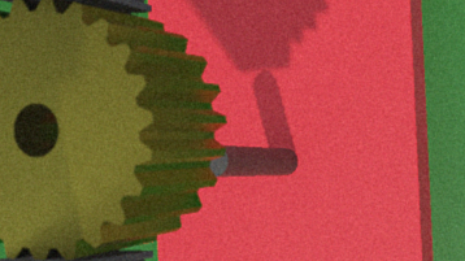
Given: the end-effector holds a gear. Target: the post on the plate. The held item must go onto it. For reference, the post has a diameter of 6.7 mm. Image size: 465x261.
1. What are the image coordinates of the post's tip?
[213, 160]
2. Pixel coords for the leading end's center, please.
[123, 130]
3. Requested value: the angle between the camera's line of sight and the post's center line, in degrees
26 deg
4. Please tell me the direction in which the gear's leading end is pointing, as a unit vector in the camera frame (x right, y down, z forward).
[0.33, -0.03, 0.94]
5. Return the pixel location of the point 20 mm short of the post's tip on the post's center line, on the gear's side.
[163, 160]
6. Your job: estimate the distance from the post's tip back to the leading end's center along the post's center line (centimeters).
4.24 cm
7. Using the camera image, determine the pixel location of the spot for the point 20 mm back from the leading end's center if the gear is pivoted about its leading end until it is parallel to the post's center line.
[43, 125]
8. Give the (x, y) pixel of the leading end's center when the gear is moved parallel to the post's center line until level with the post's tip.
[237, 138]
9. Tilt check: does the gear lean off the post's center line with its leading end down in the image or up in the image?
up
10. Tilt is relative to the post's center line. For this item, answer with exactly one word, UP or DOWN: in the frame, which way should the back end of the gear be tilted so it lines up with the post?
UP
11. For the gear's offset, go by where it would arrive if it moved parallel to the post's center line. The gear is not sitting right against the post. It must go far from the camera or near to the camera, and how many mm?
Far from the camera, by 5.2 mm.
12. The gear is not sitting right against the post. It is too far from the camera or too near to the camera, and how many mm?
Too near to the camera, by 5.2 mm.
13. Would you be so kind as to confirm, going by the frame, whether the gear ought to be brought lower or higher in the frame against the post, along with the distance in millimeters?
Lower, 4.7 mm
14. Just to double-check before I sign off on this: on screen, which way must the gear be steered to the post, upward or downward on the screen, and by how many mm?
Downward, 4.7 mm
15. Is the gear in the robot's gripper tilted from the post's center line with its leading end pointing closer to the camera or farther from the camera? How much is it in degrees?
closer, 1 deg
